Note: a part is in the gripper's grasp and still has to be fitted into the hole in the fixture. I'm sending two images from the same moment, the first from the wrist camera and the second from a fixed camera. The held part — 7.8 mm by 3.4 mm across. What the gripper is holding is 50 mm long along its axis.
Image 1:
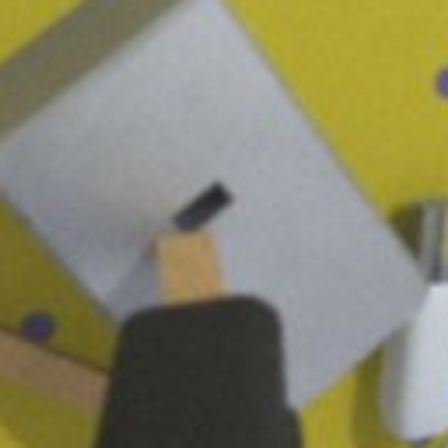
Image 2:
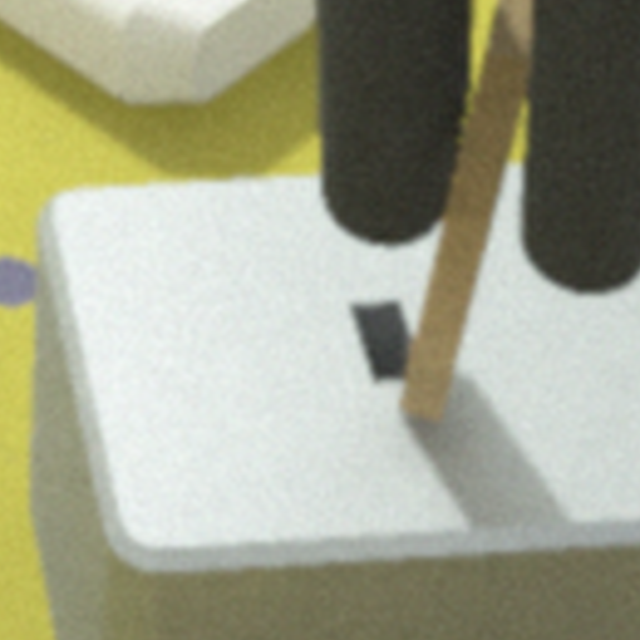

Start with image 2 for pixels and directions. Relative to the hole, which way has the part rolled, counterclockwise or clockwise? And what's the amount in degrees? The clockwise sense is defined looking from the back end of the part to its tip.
24° clockwise
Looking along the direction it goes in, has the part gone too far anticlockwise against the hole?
No
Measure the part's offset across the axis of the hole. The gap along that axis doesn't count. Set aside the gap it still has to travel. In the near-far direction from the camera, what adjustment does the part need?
Move it farther from the camera.
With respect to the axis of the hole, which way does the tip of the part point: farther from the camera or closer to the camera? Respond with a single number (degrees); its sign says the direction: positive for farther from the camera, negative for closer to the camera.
14
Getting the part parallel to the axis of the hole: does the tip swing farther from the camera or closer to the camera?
Closer
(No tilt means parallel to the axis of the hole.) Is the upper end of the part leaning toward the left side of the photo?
No
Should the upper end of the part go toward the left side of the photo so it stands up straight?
Yes
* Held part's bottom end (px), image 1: (186, 244)
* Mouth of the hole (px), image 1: (202, 209)
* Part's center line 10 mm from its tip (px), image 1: (192, 281)
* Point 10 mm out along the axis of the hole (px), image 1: (226, 233)
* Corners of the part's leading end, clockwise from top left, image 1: (156, 239), (211, 228), (215, 248), (160, 259)
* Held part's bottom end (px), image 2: (428, 375)
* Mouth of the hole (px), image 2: (386, 341)
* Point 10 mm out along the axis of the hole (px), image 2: (395, 249)
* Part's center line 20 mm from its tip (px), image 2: (462, 240)
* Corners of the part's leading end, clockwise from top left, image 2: (416, 327), (458, 340), (440, 424), (397, 410)
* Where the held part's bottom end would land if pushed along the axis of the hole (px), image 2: (427, 385)
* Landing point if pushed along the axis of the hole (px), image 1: (183, 241)
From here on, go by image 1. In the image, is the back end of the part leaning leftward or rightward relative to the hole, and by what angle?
Leftward, 12°
